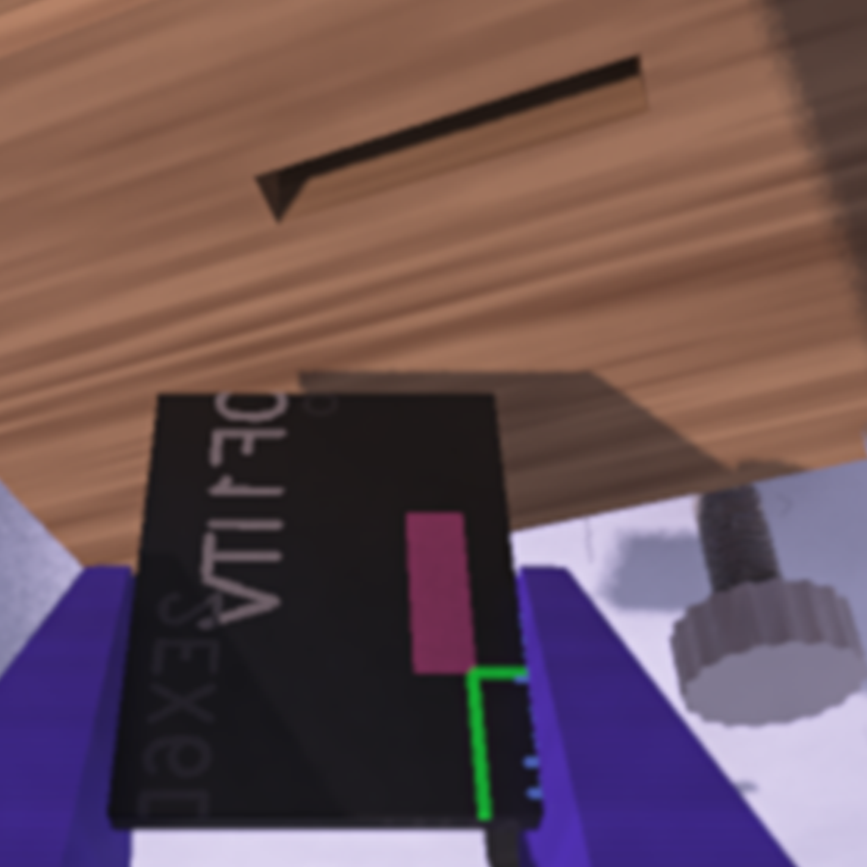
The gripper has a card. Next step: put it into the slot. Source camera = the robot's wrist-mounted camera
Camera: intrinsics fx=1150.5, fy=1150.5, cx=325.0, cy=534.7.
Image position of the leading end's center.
(326, 401)

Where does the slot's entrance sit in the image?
(446, 145)

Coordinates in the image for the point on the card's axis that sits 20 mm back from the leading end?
(325, 639)

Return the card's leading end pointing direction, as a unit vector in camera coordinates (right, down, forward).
[0.00, -0.80, 0.60]

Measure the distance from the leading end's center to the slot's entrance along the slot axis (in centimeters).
1.0

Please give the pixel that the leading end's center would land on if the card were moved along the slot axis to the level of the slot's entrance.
(326, 303)

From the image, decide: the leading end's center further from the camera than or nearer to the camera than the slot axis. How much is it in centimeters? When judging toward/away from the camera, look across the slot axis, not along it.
1.3 cm further

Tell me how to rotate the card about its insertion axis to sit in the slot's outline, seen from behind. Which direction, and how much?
Counterclockwise, 20 degrees
